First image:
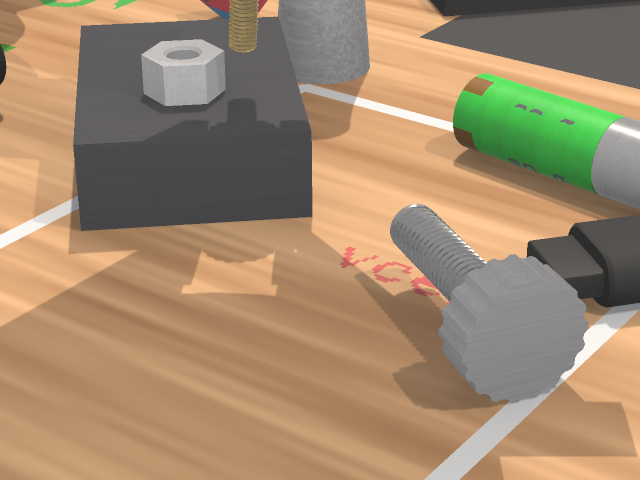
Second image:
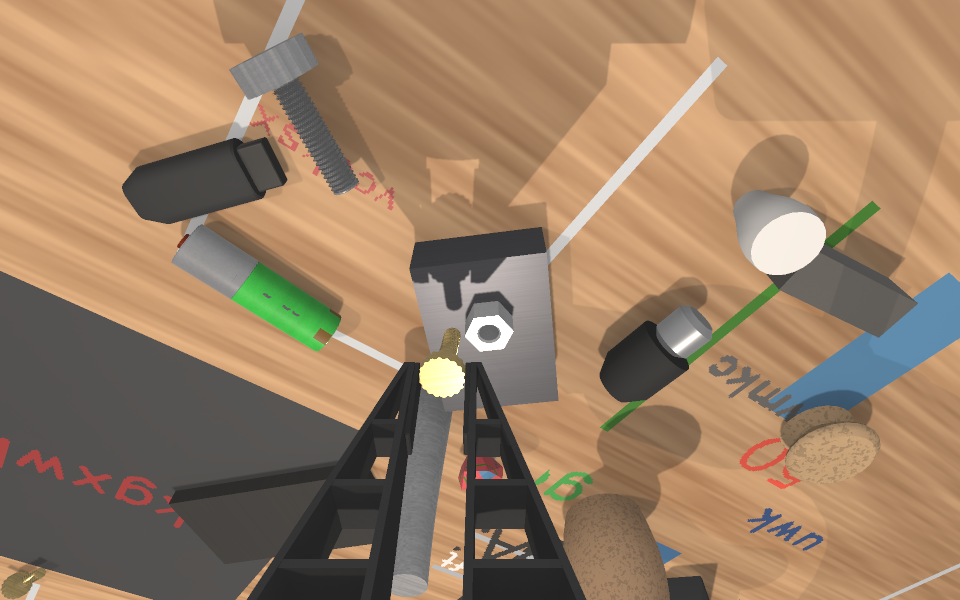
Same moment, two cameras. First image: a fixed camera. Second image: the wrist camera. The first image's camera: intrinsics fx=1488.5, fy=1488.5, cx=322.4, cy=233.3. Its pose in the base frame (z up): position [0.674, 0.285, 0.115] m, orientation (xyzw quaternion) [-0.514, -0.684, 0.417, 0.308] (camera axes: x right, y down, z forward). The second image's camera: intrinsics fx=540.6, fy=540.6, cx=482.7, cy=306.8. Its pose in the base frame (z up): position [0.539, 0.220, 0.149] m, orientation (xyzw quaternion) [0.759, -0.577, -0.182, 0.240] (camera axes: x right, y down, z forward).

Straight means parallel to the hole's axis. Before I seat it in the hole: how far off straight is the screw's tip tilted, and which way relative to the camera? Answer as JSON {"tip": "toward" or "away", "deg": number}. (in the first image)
{"tip": "away", "deg": 10}

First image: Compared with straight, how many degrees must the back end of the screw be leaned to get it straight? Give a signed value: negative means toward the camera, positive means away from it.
+10°

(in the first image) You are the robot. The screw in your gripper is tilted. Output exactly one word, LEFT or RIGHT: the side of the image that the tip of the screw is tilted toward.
LEFT

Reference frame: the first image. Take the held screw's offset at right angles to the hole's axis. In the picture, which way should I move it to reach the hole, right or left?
left

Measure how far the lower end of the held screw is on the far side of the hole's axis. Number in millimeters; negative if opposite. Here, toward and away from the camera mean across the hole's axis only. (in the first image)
-2

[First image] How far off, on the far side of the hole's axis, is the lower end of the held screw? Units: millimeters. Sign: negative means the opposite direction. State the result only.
-2
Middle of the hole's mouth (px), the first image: [182, 52]
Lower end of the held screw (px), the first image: [242, 46]
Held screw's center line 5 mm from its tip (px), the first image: [243, 20]
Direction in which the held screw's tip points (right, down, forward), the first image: [-0.06, 0.80, 0.60]
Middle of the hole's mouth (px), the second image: [489, 333]
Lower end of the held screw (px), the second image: [452, 334]
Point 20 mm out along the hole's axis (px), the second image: [489, 380]
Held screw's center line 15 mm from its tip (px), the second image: [445, 361]
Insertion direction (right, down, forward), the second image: [0.00, -0.57, 0.82]
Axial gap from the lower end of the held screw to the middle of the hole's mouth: 2 mm
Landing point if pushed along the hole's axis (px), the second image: [452, 331]
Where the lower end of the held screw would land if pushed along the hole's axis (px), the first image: [242, 54]
